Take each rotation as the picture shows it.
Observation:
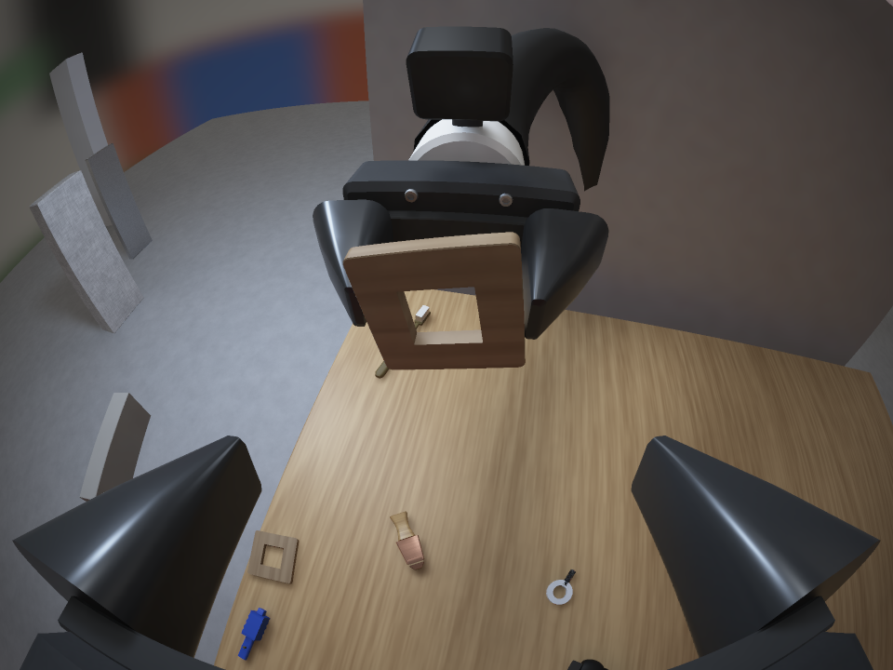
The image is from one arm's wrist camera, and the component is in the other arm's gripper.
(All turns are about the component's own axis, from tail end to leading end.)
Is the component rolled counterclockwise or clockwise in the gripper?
counterclockwise
